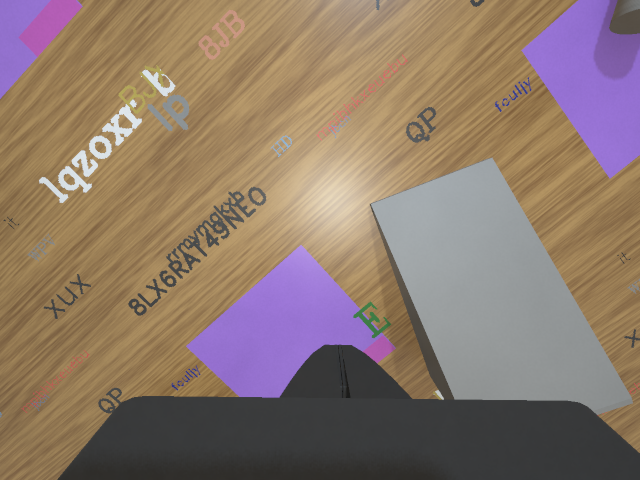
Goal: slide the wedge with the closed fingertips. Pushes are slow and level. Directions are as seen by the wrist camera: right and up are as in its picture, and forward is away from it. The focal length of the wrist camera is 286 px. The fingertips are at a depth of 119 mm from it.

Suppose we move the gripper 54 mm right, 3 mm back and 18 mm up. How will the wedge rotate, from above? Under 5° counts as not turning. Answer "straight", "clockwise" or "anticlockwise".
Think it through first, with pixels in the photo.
The push goes from (337, 355) to (470, 313).
In the photo, it goes mostly right.
The center of mass is at (482, 312). Projected to the push's height, it's at (477, 308).
The push's line passes through the center of mass.
Pushing right, through the center of mass, slides it with almost no turn.
Answer: straight

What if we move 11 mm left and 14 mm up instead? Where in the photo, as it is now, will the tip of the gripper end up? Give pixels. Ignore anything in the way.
(310, 322)
